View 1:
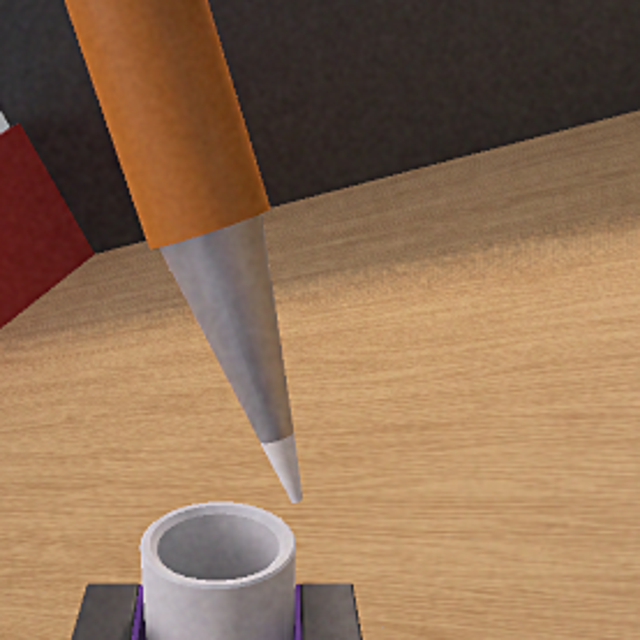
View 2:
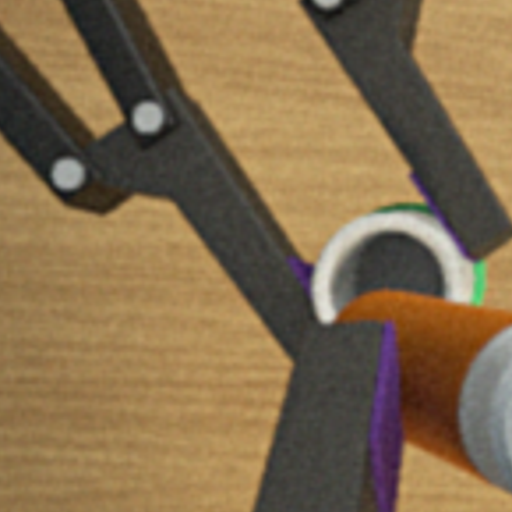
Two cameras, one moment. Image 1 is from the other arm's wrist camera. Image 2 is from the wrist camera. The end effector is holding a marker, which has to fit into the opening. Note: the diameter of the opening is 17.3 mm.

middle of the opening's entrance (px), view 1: (218, 540)
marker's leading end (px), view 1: (297, 500)
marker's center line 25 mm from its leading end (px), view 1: (241, 325)
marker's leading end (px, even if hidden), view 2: (318, 335)
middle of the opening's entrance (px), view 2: (386, 287)
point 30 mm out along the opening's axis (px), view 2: (357, 300)
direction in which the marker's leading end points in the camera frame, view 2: [-0.36, 0.00, 0.93]
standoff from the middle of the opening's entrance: 6.7 mm
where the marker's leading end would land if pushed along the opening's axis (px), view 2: (325, 331)
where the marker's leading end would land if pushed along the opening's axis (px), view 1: (296, 541)
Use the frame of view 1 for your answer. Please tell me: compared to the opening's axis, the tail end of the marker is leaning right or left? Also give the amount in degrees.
18° left
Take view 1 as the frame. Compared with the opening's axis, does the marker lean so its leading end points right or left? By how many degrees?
18° right
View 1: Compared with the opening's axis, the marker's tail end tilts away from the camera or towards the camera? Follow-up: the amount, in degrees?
13° away
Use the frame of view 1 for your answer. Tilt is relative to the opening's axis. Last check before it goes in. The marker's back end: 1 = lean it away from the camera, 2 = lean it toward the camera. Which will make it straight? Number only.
2
